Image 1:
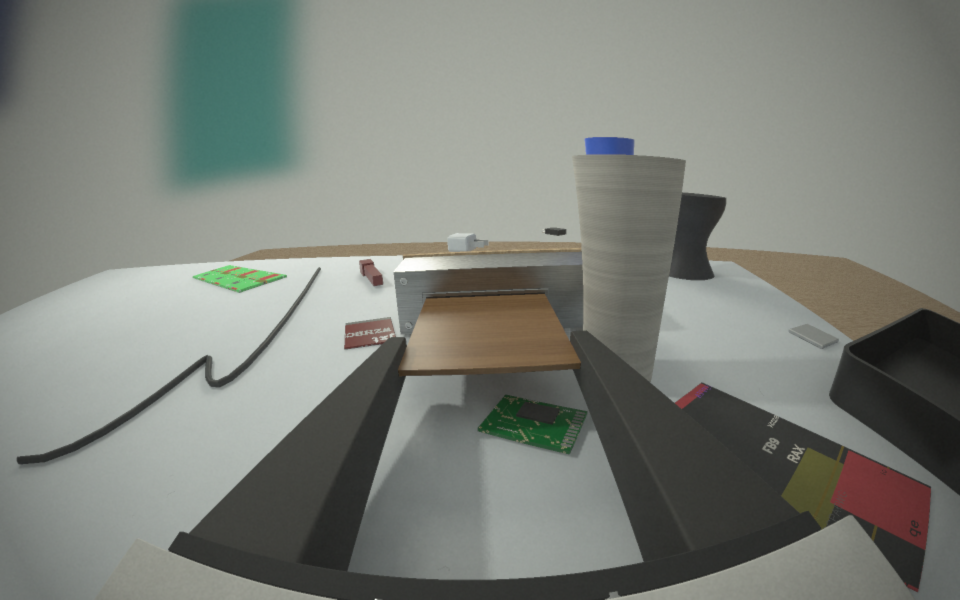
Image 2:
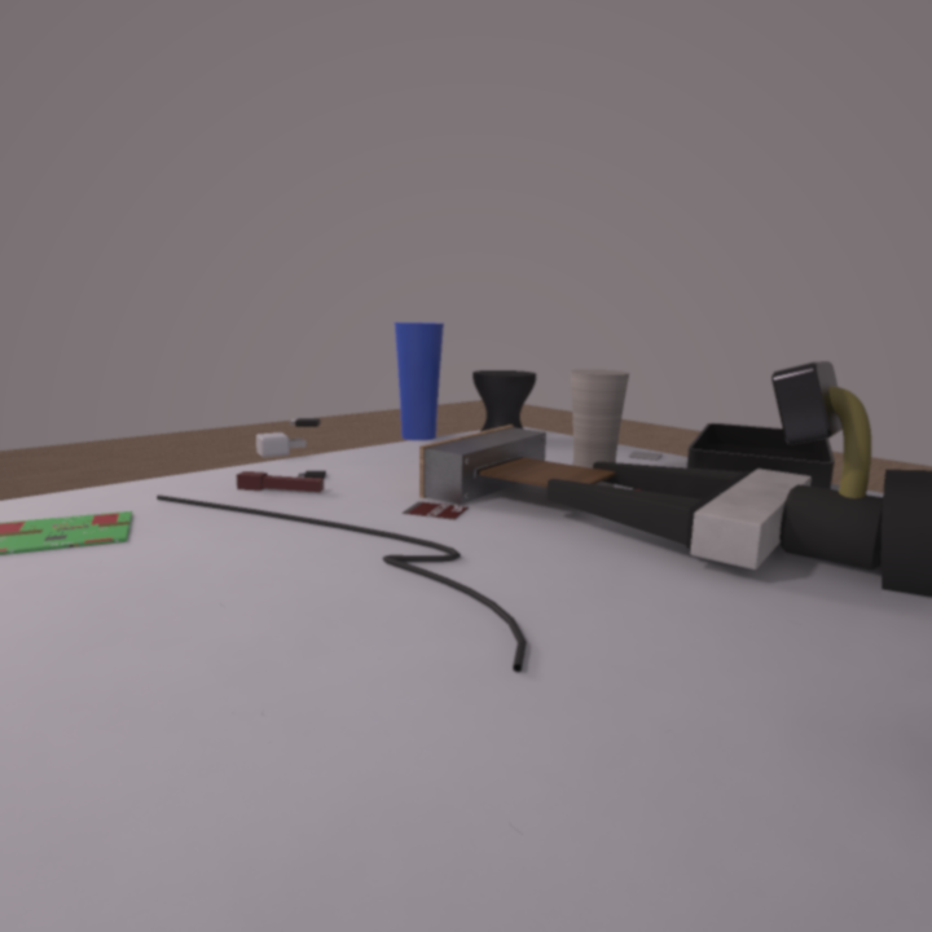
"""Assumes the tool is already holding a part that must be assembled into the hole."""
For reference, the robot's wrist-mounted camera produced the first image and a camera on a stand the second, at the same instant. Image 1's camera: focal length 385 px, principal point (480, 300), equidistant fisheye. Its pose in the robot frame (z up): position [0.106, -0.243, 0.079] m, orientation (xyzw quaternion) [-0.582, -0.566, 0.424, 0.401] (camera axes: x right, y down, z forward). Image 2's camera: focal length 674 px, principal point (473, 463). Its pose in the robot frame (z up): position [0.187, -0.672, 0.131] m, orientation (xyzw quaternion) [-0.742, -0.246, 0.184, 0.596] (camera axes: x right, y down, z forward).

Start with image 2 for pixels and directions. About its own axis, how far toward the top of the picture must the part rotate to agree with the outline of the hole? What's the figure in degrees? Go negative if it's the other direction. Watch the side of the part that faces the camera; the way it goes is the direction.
0.0
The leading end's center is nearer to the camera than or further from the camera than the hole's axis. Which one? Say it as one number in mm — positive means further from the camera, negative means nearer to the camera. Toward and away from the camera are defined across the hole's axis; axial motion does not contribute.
0.0
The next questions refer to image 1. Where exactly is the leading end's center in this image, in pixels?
(485, 298)
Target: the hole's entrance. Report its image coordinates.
(485, 297)
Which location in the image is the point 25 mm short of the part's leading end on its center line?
(486, 314)
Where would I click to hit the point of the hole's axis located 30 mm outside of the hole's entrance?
(486, 317)
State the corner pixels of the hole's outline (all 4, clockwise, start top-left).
(425, 297), (544, 292), (544, 297), (426, 302)
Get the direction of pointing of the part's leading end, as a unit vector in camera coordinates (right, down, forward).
[-0.01, -0.32, 0.95]
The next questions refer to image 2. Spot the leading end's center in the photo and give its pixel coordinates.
(502, 465)
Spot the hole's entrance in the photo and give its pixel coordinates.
(500, 465)
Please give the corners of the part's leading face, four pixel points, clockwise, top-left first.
(479, 471), (524, 457), (524, 460), (479, 474)
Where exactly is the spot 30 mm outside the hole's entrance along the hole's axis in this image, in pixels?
(534, 471)
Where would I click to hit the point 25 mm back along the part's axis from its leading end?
(530, 470)
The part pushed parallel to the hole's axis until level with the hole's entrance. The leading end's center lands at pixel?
(500, 465)
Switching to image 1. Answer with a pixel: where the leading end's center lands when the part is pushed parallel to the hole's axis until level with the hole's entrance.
(485, 297)
